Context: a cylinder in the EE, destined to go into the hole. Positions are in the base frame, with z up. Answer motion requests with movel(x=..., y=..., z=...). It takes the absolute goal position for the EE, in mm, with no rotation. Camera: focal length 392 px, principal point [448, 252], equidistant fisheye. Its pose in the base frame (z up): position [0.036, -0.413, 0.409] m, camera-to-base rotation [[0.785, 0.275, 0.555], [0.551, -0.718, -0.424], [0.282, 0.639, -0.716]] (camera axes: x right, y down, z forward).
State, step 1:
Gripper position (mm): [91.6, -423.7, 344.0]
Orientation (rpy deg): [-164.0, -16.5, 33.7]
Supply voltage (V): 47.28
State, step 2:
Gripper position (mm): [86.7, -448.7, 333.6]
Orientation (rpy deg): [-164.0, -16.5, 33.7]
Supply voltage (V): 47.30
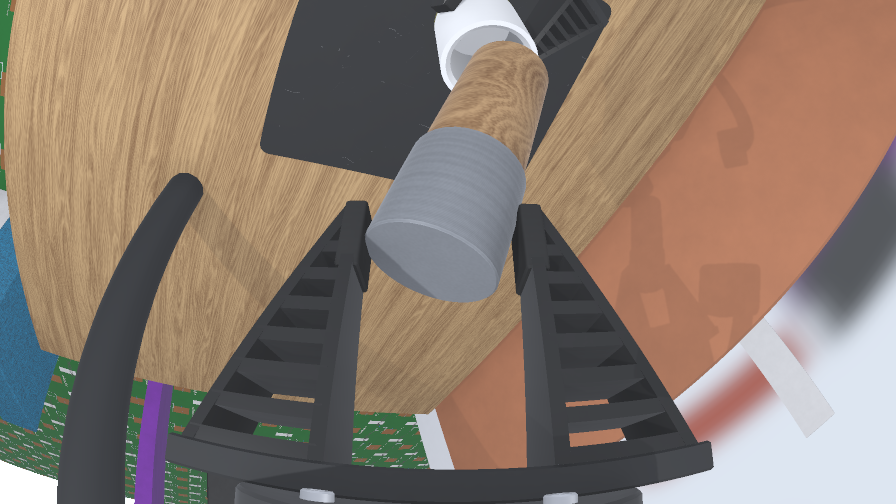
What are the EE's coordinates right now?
[86.7, -448.7, 333.6]
